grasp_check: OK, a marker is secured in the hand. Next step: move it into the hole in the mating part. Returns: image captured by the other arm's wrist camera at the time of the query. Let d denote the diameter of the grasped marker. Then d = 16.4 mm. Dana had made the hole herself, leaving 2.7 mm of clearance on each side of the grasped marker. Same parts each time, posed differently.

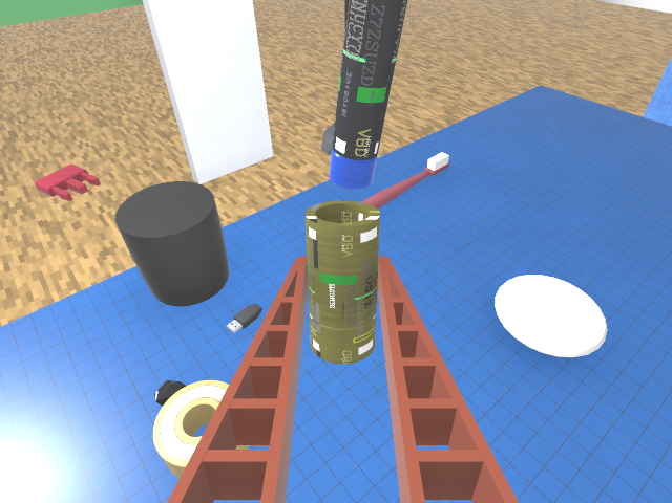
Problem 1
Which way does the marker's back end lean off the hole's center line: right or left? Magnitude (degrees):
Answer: Right, 7 degrees
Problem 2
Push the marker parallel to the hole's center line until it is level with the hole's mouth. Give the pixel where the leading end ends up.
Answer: (350, 214)
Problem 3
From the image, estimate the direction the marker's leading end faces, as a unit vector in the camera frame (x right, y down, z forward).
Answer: [-0.12, 0.74, 0.66]
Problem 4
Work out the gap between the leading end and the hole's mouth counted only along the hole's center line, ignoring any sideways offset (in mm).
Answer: 14.1 mm

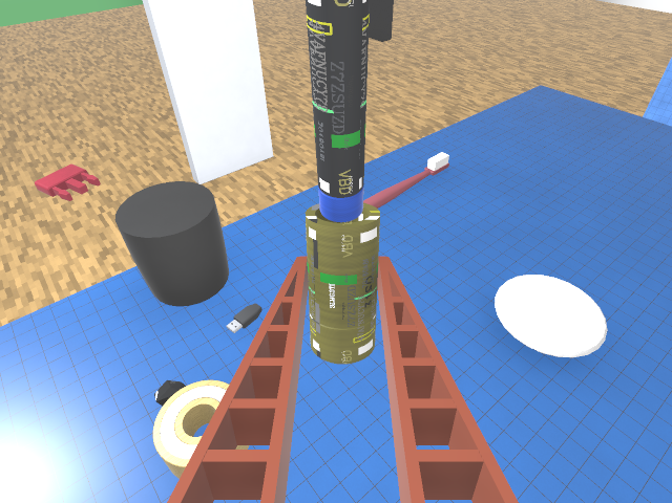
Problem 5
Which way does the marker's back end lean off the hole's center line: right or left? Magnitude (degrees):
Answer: Left, 1 degree
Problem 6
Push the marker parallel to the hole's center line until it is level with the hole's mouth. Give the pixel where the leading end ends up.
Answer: (341, 216)
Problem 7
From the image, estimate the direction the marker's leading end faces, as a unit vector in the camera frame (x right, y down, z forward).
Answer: [0.01, 0.68, 0.73]
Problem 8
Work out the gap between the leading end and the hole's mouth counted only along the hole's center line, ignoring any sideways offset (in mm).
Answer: 2.8 mm

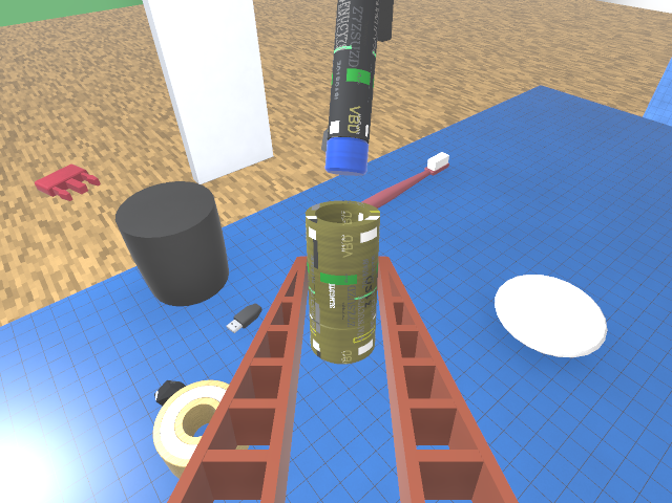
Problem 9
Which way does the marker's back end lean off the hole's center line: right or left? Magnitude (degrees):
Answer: Right, 4 degrees
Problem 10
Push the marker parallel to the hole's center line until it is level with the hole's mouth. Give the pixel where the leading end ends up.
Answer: (345, 206)
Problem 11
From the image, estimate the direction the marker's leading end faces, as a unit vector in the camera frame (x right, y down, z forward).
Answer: [-0.08, 0.99, 0.07]
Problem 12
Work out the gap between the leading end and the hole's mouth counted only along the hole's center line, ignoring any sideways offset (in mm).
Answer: 13.6 mm

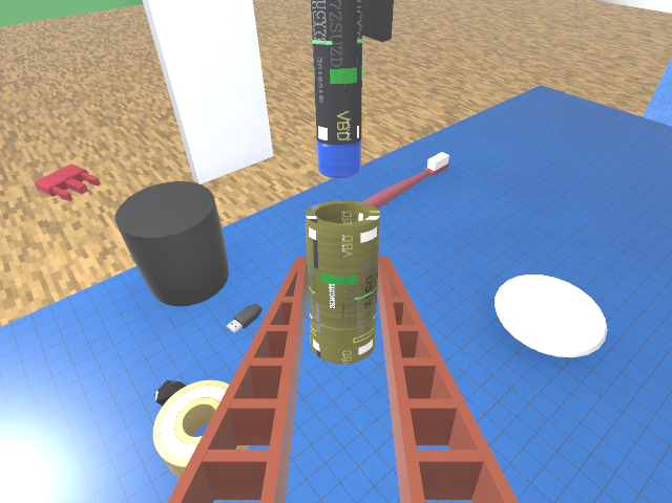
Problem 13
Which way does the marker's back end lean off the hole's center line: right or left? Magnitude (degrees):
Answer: Left, 1 degree
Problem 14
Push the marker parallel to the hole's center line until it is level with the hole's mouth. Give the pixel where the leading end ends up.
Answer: (339, 209)
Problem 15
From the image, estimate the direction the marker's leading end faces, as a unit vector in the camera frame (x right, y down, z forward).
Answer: [0.01, 0.86, 0.50]
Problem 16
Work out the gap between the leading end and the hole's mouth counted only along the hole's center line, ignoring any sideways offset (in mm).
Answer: 15.6 mm

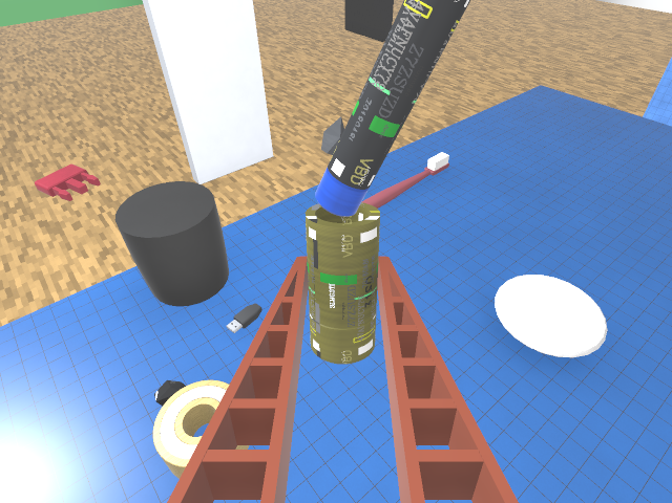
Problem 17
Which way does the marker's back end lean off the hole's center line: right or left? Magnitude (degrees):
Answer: Right, 24 degrees
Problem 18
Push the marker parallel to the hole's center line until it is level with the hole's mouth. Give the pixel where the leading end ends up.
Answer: (335, 221)
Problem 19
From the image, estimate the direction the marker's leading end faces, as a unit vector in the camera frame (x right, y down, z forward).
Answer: [-0.41, 0.74, 0.54]
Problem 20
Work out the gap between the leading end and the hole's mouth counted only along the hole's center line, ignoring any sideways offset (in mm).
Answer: 6.6 mm
